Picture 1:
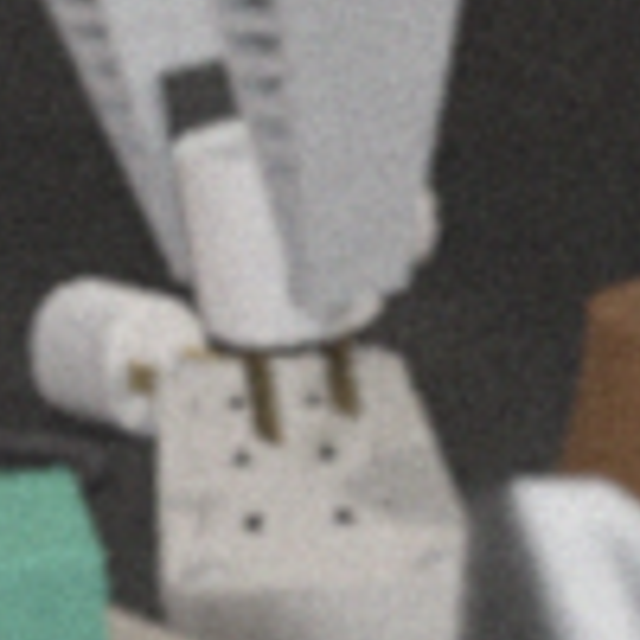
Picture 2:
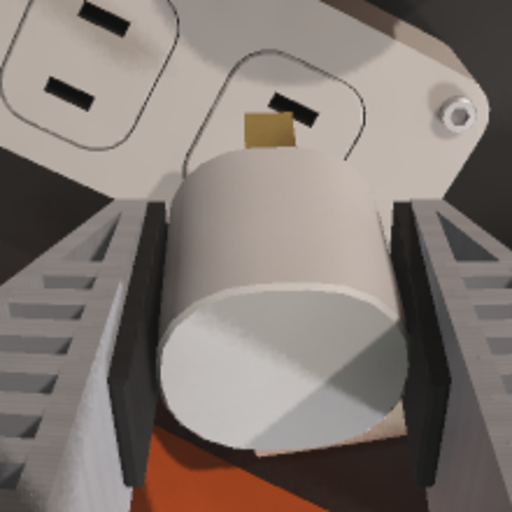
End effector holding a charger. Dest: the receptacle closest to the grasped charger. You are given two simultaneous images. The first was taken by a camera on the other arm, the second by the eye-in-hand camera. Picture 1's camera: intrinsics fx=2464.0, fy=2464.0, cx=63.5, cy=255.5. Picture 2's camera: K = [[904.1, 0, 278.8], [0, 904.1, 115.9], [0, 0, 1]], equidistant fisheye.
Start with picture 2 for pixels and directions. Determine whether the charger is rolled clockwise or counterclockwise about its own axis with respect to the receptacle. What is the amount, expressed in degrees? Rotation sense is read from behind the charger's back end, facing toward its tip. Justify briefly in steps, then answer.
Across its tip, its midline runs from [244, 158] to [291, 157]
Matched to the receptacle, that would run from [247, 148] to [288, 166]
So it's rolled about 28° counterclockwise
Answer: Counterclockwise, 28 degrees
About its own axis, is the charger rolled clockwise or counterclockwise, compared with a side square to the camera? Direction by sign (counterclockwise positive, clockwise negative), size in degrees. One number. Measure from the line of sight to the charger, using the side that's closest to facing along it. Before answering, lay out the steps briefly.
Across its tip, its midline runs from [244, 158] to [291, 157]
Square to the camera, that would run from [244, 159] to [290, 155]
So it's rolled about 4° clockwise
Answer: -4
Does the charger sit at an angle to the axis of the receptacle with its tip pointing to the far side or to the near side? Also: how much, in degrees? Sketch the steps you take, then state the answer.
If it were straight, the charger would be seen about 24° from end-on
It's seen about 30° from end-on
Its back end leans 30 - 24 = 6° to the far side, so its tip points to the near side
Answer: Near side, 6 degrees
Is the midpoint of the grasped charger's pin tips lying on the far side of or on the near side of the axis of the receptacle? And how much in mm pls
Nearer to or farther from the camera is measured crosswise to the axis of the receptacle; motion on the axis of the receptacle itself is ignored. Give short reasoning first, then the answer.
Picture 2: tip at [267, 157], receptacle at [273, 145]
Picture 1: tip at [308, 430], receptacle at [297, 519]
Let g be the gap along the axis, d the offset away from picture 2's camera, and s the offset to the right in picture 2
s ≈ -1.0 mm
In picture 2 it looks 1.6 mm out along the axis: 0.39 g + 0.92 d + 0.01 s = 1.6
In picture 1 it looks 12.3 mm out along the axis: 0.95 g - 0.18 d - 0.26 s = 12.3
Solving: g = 12.0 mm, d = -3.4 mm
Answer: Near side, 3.4 mm
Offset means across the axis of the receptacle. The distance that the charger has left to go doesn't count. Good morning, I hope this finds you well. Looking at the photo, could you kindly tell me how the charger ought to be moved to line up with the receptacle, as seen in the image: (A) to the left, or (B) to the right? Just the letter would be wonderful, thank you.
B
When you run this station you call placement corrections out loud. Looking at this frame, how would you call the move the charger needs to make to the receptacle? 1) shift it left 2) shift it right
2
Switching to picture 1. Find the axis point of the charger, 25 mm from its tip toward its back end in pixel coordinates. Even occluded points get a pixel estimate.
[281, 259]
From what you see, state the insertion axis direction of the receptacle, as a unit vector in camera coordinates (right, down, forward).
[0.07, 0.98, 0.21]
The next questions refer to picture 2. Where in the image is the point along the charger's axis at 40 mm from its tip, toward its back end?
[283, 359]
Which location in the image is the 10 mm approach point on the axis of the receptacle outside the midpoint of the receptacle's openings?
[276, 173]
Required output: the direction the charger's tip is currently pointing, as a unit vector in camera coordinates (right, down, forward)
[-0.05, -0.46, 0.89]
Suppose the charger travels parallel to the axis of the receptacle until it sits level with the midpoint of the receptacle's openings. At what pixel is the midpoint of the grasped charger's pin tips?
[265, 125]
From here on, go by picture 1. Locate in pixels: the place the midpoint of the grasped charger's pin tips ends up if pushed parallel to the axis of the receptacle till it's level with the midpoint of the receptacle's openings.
[312, 512]
